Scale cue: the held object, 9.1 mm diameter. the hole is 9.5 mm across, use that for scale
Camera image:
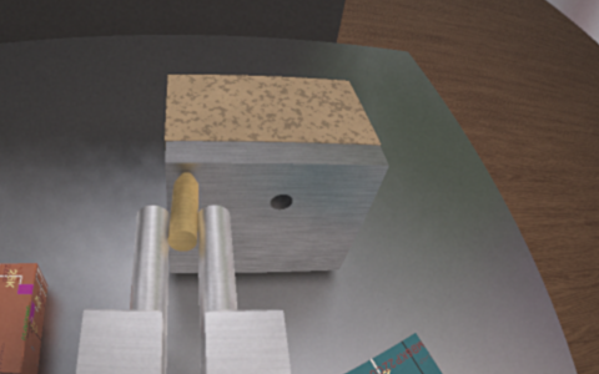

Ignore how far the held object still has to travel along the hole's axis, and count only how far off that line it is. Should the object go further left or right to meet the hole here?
right
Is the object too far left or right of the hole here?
left
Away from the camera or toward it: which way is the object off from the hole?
toward
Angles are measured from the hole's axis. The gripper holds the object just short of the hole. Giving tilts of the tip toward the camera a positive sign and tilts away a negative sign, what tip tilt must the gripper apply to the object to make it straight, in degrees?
+10°
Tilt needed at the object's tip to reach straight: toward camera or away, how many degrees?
Toward, 10°
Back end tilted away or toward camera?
toward
